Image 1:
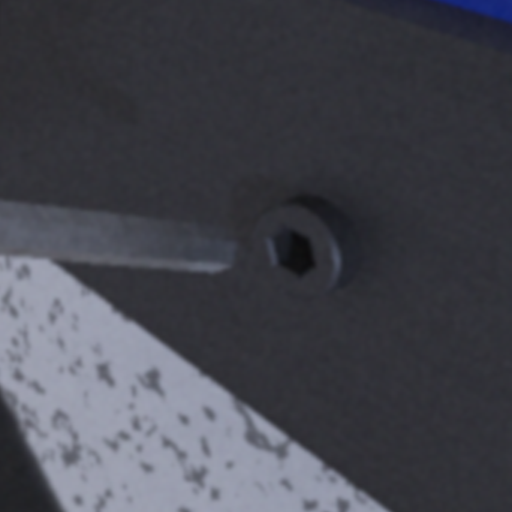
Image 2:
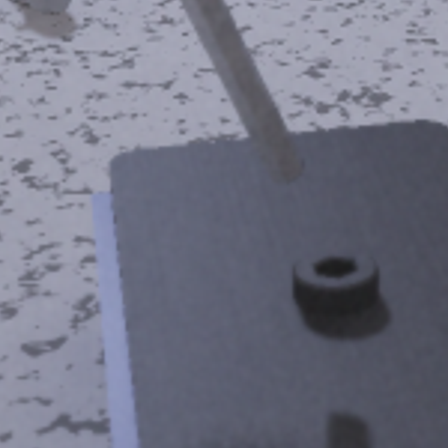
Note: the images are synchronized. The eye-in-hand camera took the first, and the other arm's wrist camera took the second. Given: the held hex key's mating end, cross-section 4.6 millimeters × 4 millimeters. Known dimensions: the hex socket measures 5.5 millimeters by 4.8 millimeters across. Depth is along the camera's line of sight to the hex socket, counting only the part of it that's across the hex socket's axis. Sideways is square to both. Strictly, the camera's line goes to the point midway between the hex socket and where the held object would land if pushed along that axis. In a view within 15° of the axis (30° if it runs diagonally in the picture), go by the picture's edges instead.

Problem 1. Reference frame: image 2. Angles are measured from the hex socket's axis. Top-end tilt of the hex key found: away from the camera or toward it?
The top end is tilted 5° toward the camera.
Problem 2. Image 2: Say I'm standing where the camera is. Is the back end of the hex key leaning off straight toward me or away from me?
Toward
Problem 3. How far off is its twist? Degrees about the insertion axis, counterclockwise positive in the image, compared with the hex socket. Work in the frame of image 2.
-13
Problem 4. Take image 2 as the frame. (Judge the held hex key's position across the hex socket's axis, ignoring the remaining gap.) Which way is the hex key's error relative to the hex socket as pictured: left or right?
Left
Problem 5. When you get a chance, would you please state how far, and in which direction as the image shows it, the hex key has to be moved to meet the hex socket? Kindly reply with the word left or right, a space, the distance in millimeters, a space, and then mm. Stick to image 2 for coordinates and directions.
right 5 mm
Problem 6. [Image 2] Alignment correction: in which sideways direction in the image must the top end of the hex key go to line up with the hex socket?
Right
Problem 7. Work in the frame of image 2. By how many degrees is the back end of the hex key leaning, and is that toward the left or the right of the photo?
21°, toward the left.
